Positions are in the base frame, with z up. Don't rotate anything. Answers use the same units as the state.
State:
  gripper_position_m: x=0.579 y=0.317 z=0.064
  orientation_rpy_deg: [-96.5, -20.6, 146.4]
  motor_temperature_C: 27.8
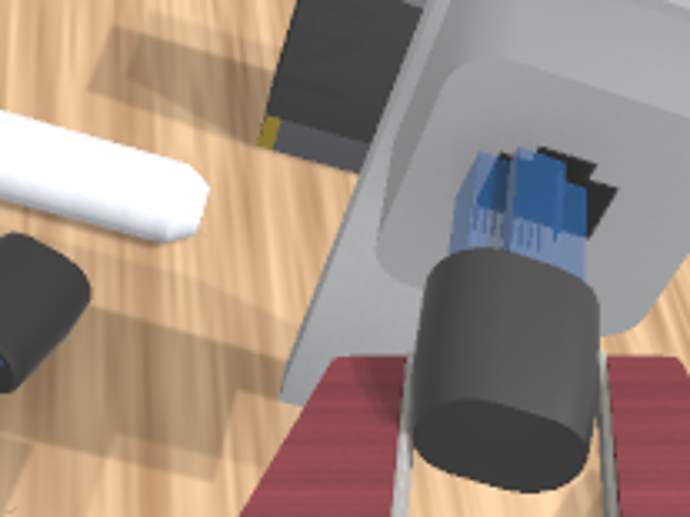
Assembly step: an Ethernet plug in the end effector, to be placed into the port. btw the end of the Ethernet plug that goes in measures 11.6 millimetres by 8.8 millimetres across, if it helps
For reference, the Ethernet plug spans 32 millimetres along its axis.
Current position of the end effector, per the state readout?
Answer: x=0.579 y=0.317 z=0.064
